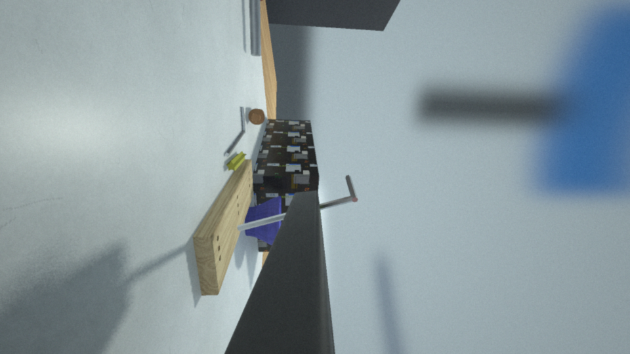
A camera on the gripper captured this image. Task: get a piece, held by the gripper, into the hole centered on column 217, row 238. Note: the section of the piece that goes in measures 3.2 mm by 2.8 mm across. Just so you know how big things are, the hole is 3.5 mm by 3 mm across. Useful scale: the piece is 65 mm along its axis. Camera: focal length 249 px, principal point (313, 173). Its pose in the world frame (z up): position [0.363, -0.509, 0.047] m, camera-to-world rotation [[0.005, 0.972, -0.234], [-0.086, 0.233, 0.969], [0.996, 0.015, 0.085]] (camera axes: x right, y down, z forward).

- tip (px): (238, 228)
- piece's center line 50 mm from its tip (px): (328, 204)
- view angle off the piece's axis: 64.5°
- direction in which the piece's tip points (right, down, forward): [-0.96, 0.27, 0.11]
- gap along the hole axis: 9.7 mm
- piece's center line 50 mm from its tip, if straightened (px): (331, 228)
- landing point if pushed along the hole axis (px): (219, 228)

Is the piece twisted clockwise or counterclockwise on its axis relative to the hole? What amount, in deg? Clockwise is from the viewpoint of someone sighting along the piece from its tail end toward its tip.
Can't tell exactly from this view: probably between 20.0° clockwise and 55.0° counterclockwise. A closer look or another angle would help.

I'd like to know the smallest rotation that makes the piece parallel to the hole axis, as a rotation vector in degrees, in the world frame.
[-15, 13, 0]

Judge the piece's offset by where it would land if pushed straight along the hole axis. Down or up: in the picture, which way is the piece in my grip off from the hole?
up

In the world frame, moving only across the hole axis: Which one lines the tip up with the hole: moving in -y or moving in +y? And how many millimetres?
-y, 1.8 mm

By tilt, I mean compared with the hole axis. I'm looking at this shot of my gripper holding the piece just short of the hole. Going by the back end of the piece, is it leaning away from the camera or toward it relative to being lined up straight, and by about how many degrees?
Toward the camera, 15.0°

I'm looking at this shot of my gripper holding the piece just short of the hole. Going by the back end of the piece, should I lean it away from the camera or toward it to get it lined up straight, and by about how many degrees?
Away from the camera, 15.0°

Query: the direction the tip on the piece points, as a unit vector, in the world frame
[0.23, 0.25, -0.94]

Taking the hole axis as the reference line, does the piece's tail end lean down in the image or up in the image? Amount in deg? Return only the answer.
up, 13.2°

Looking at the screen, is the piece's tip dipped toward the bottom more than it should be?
Yes

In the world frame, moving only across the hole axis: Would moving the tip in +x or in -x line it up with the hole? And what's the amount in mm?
+x, 5.0 mm
